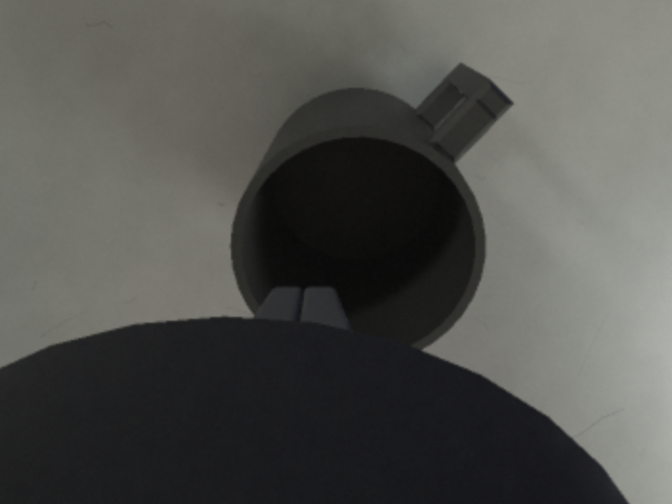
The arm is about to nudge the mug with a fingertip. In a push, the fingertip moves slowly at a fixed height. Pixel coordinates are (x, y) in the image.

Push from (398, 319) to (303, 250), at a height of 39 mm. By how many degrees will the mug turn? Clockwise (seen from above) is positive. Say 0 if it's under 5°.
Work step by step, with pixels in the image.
In the image, it goes mostly left.
The center of mass is at (367, 193).
The push's line passes below the center of mass.
Pushing left, below the center of mass, turns it clockwise.
Answer: 36
